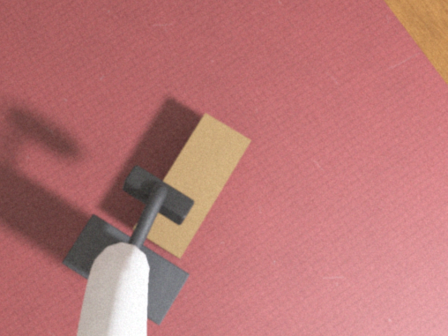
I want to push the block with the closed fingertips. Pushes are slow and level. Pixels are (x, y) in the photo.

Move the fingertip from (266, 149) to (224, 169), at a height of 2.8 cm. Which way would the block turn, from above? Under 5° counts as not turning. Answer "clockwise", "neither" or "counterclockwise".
counterclockwise
